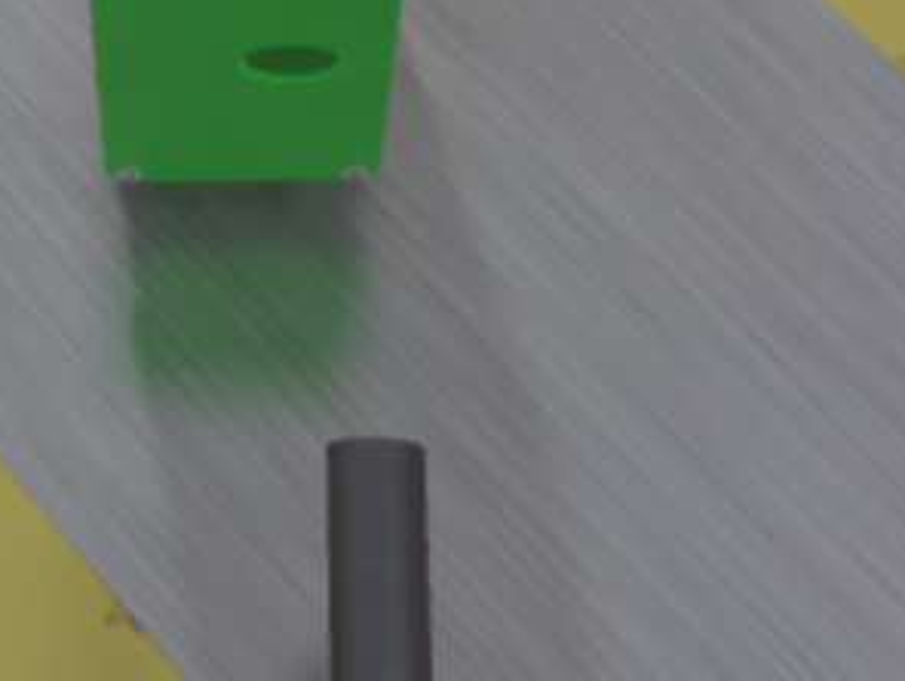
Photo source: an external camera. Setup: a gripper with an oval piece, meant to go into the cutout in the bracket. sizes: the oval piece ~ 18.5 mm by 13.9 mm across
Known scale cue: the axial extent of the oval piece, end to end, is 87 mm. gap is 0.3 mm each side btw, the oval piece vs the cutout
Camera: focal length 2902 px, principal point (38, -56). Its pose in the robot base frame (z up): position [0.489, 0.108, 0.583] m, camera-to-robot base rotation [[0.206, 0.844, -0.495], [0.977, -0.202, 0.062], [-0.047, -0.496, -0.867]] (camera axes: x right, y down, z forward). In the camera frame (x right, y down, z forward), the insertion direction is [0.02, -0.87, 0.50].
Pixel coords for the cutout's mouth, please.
(291, 64)
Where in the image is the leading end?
(375, 448)
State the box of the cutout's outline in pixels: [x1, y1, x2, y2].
[243, 47, 340, 81]
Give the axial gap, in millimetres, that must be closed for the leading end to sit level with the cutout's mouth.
80 mm
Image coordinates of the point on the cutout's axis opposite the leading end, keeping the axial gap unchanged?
(303, 449)
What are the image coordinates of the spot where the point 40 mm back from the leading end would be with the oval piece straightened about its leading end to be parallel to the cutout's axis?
(385, 664)
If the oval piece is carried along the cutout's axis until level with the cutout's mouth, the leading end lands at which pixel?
(358, 63)
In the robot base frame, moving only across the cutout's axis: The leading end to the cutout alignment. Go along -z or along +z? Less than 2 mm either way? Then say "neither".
neither
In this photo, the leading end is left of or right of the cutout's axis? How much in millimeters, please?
Right, 13 mm
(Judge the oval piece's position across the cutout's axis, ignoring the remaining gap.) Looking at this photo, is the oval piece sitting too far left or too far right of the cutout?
It's sitting too far right.
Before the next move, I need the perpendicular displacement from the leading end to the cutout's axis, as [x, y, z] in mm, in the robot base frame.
[-2.9, -12.9, -0.3]
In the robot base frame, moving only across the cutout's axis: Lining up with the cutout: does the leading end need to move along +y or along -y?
-y
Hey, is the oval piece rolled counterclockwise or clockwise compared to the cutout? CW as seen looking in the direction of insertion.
Clockwise
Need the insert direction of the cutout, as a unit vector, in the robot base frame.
[-0.98, 0.22, 0.00]
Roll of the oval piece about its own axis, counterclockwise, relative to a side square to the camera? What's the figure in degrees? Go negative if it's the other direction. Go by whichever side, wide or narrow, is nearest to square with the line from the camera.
-15.0
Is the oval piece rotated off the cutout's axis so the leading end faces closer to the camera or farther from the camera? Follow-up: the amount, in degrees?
Closer, 2.2°
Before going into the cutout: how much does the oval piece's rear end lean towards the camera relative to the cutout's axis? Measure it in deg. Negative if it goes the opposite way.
-2.2
